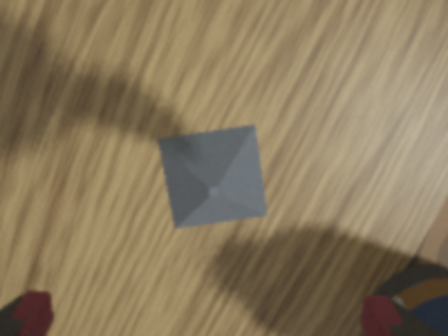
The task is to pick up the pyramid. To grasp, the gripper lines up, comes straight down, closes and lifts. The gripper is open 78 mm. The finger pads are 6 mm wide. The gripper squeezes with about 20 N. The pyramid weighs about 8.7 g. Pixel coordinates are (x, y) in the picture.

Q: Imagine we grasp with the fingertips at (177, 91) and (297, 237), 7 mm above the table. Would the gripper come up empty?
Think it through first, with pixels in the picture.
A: Way in: clear.
The fingers overlap it by 5 mm from their tips.
They meet a corner or a slope.
That's too steep for friction to hold.
Answer: Yes.
